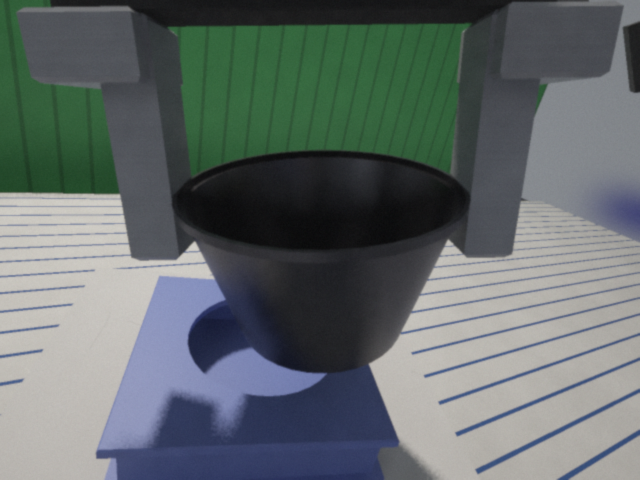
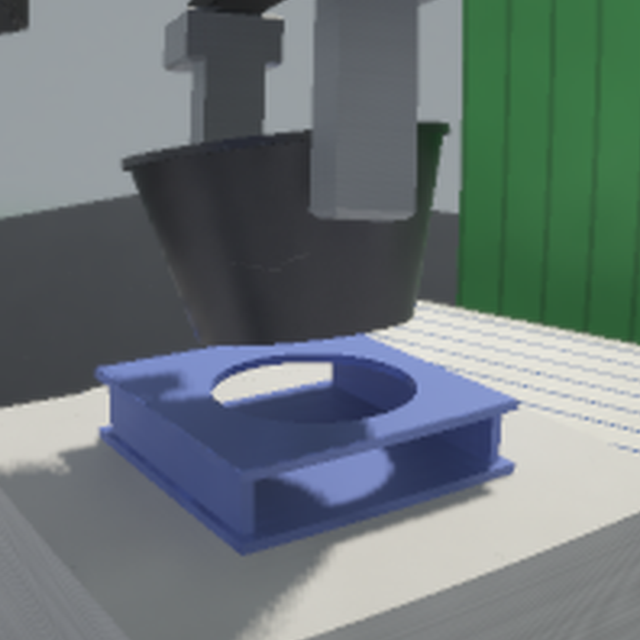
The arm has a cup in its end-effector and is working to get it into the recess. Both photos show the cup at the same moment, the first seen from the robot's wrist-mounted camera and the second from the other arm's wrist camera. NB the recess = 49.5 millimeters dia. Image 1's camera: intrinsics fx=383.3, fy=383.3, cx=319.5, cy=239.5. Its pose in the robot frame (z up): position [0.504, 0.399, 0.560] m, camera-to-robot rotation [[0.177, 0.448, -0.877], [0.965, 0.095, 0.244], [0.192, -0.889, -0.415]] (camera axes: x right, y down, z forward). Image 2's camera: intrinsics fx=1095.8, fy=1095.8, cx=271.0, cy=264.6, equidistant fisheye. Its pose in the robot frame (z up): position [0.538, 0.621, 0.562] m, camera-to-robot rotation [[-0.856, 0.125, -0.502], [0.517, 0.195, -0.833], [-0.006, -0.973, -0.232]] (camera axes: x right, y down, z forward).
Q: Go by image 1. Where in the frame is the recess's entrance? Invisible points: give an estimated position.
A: x=264, y=337
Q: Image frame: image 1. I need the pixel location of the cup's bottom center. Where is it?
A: x=321, y=313
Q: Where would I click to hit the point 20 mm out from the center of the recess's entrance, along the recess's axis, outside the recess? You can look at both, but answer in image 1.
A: x=272, y=287
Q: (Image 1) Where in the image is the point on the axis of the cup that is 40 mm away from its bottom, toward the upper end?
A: x=320, y=186
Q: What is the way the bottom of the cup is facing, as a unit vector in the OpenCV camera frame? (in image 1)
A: [0.01, 0.89, 0.45]
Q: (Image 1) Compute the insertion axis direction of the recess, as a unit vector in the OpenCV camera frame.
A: [-0.19, 0.89, 0.42]
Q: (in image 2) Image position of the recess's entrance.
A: x=313, y=385
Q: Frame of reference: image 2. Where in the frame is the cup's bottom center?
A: x=305, y=328
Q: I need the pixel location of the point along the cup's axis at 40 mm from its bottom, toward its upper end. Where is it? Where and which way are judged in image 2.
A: x=285, y=144
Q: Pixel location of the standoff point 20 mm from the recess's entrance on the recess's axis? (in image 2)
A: x=314, y=304
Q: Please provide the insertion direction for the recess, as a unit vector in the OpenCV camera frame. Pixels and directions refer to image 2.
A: [0.01, 0.97, 0.23]
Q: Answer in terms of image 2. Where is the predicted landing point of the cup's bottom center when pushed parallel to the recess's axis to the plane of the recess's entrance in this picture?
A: x=305, y=412
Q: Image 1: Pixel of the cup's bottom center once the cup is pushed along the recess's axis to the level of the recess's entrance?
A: x=310, y=362
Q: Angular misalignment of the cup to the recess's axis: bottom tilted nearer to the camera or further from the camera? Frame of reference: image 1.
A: Further
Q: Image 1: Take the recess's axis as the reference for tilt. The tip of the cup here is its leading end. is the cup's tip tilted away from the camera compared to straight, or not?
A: yes
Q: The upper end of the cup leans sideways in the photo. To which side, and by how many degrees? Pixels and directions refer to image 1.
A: Left, 11°
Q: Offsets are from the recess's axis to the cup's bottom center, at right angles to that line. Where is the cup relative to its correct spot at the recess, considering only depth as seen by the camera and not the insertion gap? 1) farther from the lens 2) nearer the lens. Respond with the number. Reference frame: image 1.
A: 2
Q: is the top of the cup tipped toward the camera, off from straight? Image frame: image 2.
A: no
